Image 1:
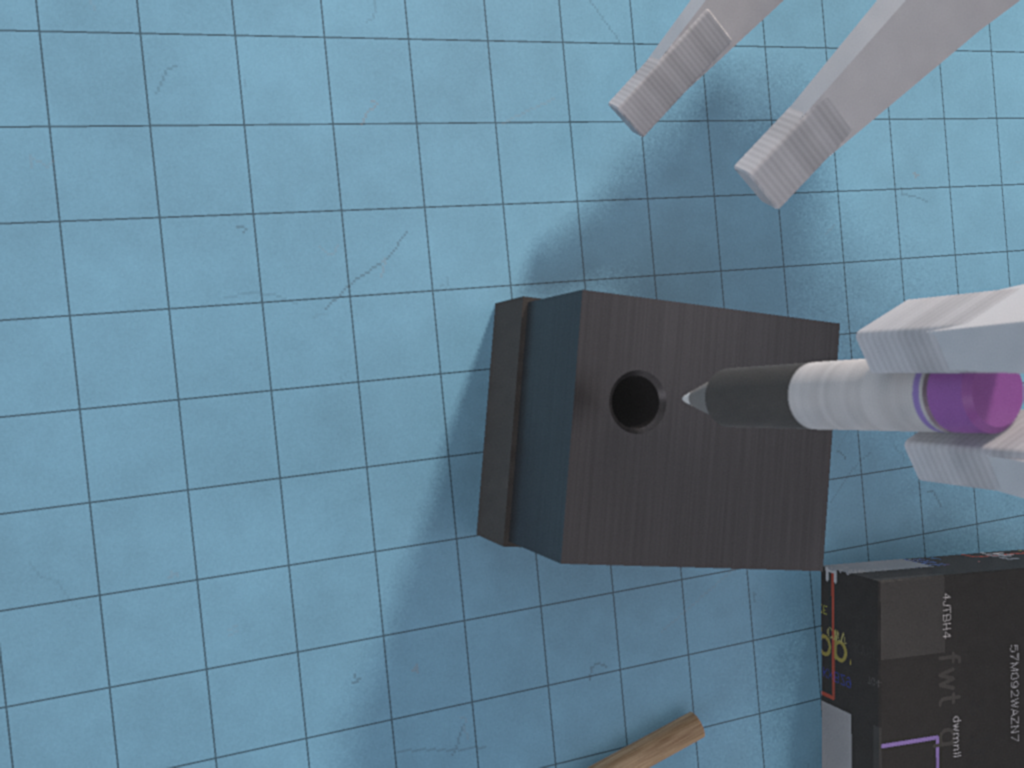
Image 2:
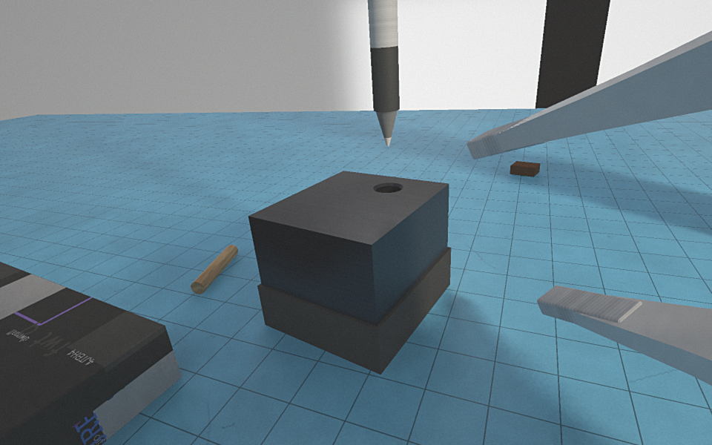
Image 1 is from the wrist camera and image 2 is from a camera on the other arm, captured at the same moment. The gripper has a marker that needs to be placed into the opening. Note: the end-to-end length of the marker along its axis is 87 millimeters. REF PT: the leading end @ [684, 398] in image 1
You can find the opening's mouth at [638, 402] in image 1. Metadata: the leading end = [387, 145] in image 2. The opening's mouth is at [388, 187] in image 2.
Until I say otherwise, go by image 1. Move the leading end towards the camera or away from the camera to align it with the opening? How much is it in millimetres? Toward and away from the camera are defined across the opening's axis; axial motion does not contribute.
1 mm towards

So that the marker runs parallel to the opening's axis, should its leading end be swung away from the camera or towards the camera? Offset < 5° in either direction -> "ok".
ok

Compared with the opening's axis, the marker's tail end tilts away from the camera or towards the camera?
Away

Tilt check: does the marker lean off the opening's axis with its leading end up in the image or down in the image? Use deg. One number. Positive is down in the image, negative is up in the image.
1

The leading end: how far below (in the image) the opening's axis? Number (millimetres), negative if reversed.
-1

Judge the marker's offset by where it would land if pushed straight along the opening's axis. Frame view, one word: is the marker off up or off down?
up
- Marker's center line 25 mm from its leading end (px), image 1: [750, 397]
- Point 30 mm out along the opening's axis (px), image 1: [699, 403]
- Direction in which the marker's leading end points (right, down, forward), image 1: [-0.38, 0.03, 0.92]
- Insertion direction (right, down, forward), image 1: [-0.34, 0.00, 0.94]
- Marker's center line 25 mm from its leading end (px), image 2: [385, 94]
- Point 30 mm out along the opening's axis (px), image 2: [385, 130]
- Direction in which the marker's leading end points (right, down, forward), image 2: [0.07, 0.89, 0.45]
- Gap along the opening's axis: 22 mm
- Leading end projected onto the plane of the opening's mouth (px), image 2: [389, 188]
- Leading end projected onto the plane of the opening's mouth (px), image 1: [640, 397]

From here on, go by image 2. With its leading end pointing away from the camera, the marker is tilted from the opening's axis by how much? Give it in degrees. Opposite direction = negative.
3

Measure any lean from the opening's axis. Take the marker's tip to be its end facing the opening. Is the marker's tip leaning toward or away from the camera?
It's leaning away from the camera.

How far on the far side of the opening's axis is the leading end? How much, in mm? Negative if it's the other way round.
-1

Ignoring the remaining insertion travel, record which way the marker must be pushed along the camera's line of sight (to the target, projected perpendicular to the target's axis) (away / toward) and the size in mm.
Away, 1 mm
